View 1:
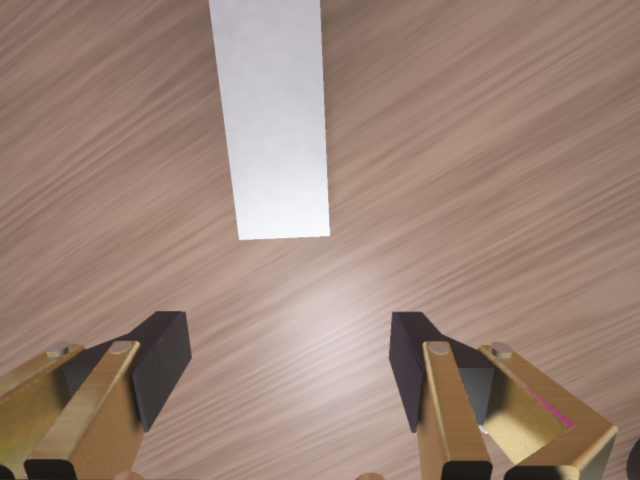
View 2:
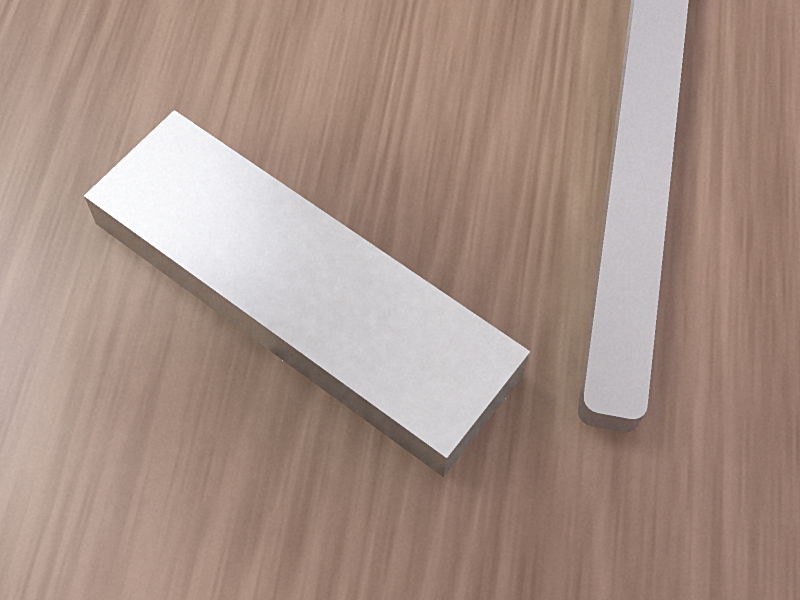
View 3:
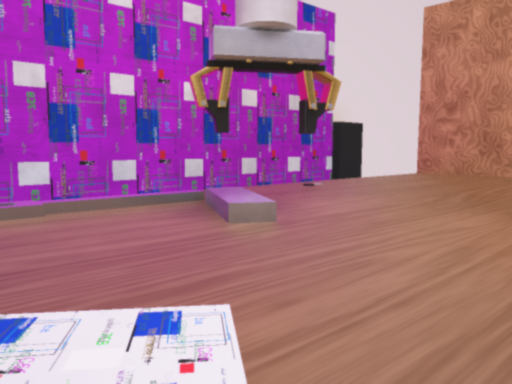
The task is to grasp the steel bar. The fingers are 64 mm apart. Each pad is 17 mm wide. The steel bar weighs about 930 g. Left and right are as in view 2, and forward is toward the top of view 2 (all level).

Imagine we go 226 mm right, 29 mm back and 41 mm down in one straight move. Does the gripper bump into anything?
No.
